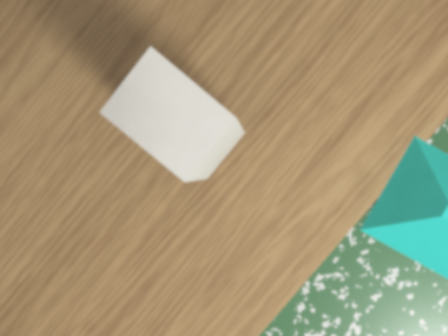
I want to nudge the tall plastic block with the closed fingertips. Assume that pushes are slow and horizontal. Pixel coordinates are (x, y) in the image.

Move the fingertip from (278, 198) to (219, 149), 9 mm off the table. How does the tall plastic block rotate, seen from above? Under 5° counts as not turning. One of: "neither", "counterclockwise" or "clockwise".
neither
